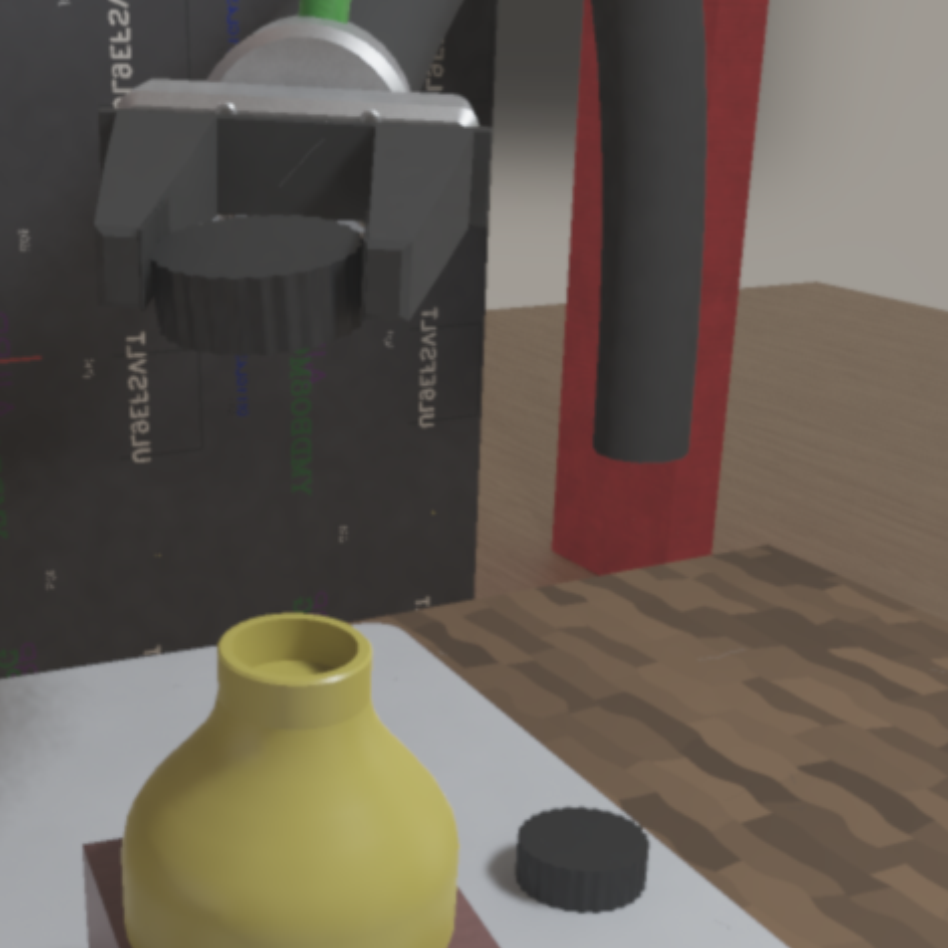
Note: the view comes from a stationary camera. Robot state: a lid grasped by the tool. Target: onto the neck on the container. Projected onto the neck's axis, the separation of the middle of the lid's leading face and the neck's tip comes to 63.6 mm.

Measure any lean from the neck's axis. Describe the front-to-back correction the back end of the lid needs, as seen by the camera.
Leaning away from the camera
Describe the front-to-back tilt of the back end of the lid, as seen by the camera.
Leaning toward the camera
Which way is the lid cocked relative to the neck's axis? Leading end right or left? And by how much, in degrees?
5° right
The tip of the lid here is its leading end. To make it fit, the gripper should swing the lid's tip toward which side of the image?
Left
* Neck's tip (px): (295, 646)
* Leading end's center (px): (262, 318)
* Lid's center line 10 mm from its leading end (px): (257, 261)
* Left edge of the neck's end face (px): (220, 645)
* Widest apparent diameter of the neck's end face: 149 px
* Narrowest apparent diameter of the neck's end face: 67 px
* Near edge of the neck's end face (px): (295, 681)
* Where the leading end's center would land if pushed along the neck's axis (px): (261, 644)
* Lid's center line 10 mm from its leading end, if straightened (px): (263, 260)
